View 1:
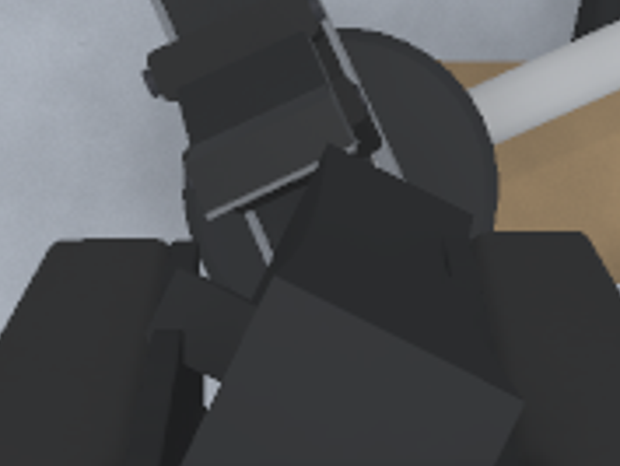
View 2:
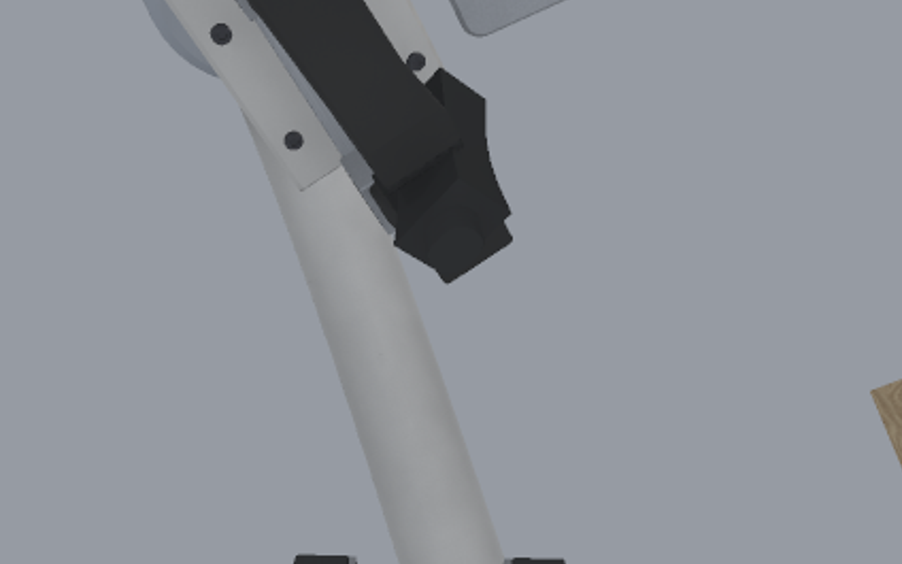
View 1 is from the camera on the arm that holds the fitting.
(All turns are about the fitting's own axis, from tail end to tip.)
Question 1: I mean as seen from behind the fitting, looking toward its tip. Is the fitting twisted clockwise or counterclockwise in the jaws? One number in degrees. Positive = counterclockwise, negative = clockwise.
-27
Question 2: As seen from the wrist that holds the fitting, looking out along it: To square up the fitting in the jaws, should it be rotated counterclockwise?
yes
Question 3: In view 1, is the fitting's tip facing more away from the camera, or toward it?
away
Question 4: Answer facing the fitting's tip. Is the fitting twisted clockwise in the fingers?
no
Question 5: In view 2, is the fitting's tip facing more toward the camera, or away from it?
toward
